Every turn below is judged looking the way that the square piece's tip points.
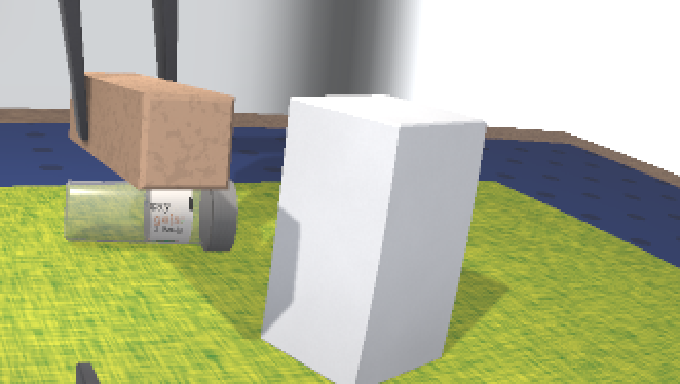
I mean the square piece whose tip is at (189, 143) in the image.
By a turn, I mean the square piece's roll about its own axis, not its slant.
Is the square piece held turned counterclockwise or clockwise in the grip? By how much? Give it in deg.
Counterclockwise, 6°
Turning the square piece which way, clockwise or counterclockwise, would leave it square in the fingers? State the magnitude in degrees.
Clockwise, 6°
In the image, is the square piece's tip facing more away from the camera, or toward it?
Toward
